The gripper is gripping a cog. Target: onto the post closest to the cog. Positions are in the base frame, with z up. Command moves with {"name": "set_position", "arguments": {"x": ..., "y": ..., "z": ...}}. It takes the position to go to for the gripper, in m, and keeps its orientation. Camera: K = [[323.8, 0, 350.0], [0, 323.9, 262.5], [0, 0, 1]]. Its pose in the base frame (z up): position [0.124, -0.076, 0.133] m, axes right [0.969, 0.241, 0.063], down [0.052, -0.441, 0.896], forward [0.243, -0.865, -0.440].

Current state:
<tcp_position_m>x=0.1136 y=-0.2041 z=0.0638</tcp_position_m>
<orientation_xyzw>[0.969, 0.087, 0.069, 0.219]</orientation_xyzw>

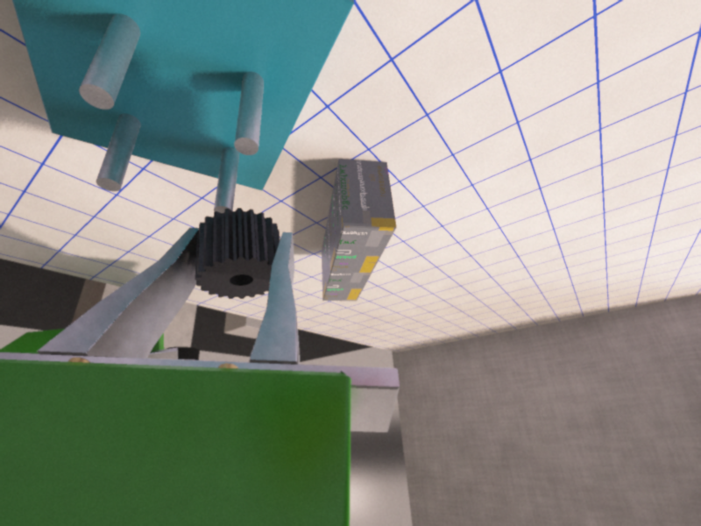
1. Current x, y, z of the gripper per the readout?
x=0.1136 y=-0.2041 z=0.0638
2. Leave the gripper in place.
{"name": "set_position", "arguments": {"x": 0.1136, "y": -0.2041, "z": 0.0638}}
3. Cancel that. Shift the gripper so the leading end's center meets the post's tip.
{"name": "set_position", "arguments": {"x": 0.1056, "y": -0.2043, "z": 0.0529}}
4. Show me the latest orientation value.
[0.969, 0.087, 0.069, 0.219]
